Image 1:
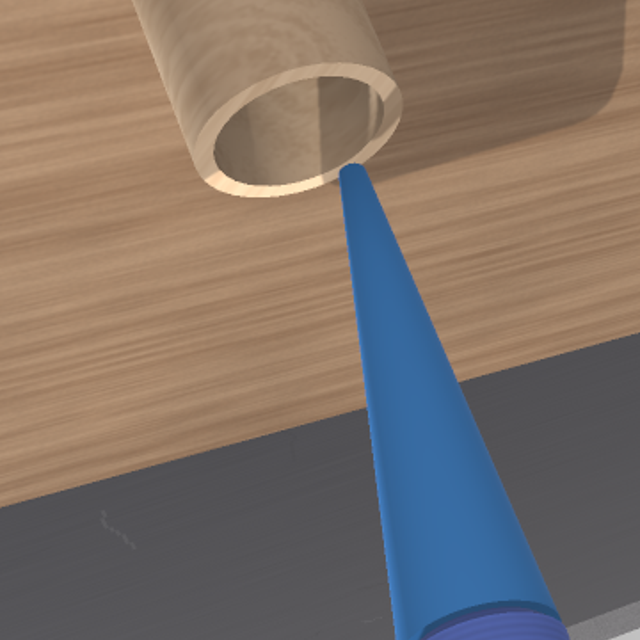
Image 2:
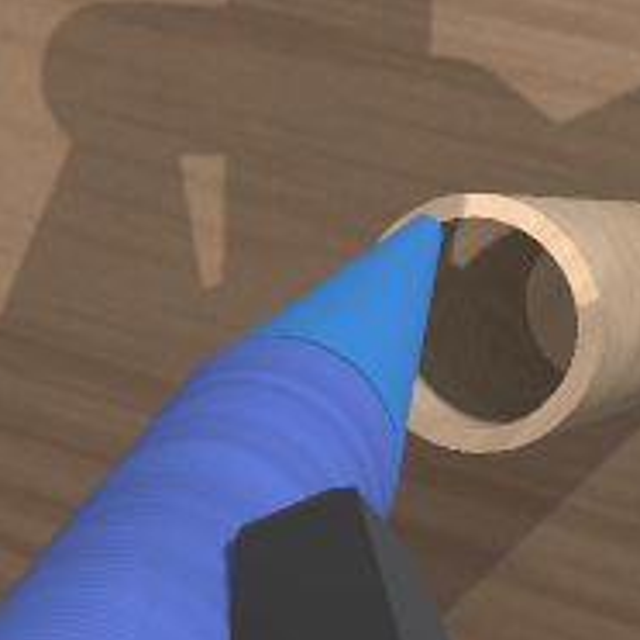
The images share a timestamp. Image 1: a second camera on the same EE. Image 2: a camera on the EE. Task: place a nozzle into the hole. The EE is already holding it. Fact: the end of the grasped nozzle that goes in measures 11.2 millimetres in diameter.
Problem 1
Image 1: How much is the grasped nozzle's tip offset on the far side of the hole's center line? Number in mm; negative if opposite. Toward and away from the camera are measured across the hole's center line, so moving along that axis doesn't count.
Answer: 6.0
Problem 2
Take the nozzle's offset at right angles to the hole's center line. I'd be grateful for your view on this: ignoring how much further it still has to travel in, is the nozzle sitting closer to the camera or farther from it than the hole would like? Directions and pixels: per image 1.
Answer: farther
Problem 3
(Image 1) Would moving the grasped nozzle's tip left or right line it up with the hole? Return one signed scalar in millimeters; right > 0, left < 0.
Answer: -2.6
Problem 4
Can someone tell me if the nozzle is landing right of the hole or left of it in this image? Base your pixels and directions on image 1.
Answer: It's landing right of it.
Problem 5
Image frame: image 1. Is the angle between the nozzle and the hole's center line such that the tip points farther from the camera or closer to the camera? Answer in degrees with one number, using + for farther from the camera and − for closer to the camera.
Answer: 14
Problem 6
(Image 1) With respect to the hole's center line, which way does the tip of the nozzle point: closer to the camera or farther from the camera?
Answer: Farther
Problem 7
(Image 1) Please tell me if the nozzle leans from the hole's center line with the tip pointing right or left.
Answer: Right
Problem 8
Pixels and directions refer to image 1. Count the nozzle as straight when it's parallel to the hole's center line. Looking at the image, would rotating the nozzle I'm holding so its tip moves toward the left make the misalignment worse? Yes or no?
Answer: No
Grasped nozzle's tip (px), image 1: (352, 173)
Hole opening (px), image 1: (300, 133)
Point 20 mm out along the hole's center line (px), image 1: (390, 358)
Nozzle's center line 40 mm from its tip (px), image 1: (468, 599)
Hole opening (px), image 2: (474, 322)
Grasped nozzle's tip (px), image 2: (425, 231)
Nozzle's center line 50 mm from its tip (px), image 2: (255, 494)
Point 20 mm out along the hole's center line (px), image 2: (388, 334)
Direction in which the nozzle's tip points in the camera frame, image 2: [0.27, -0.11, 0.96]
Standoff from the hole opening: 1.4 mm
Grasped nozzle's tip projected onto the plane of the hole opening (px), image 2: (431, 231)
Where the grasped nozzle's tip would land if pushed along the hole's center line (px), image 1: (346, 159)
